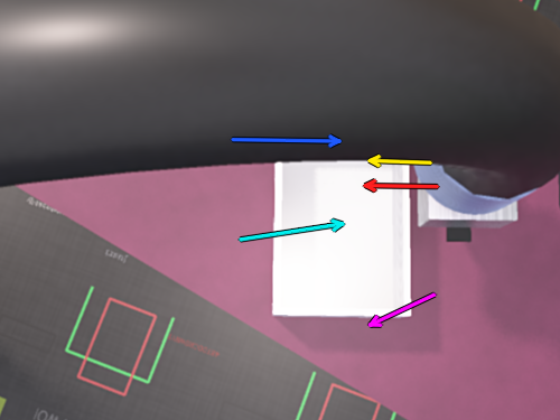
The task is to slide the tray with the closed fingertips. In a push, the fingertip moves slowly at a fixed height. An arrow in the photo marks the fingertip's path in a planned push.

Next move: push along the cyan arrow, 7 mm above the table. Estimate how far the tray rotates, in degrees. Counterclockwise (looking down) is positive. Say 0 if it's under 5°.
0
